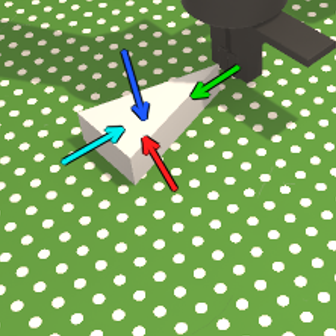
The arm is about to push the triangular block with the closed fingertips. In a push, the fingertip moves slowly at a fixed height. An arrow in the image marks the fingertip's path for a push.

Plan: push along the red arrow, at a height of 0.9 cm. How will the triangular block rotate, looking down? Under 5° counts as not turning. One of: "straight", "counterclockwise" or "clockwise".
clockwise
